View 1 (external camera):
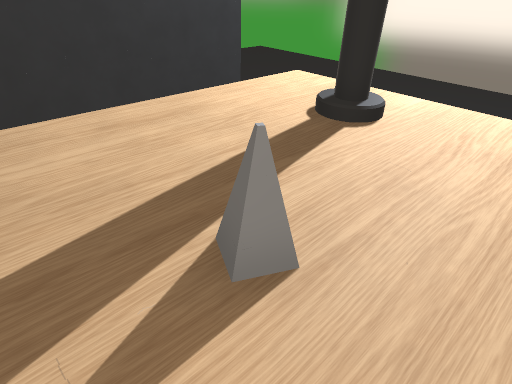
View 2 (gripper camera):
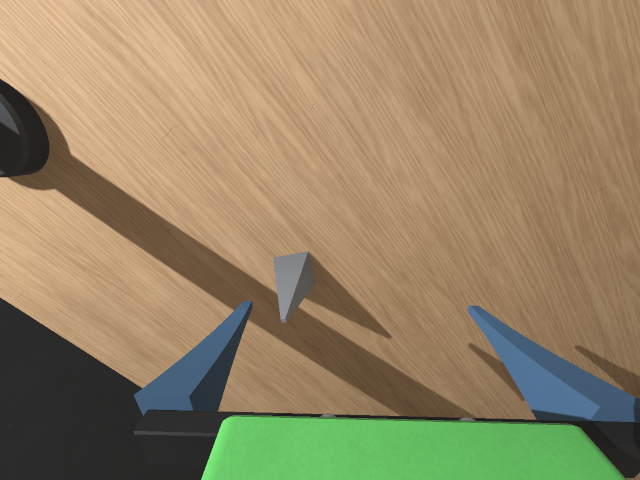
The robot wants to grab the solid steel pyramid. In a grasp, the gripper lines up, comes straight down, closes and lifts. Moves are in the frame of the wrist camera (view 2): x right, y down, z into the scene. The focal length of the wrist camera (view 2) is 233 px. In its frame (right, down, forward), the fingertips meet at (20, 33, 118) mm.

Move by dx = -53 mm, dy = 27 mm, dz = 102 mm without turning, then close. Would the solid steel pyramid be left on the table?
No.

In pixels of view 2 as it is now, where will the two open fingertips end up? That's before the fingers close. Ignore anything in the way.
(227, 302) and (342, 305)

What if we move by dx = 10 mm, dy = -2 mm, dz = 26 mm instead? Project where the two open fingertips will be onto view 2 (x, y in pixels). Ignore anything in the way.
(281, 289) and (458, 293)

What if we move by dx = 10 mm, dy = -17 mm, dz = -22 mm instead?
(260, 277) and (525, 282)

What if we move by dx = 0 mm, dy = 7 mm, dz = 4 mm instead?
(254, 315) and (464, 319)

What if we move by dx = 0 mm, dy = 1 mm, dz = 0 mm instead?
(253, 305) and (469, 310)
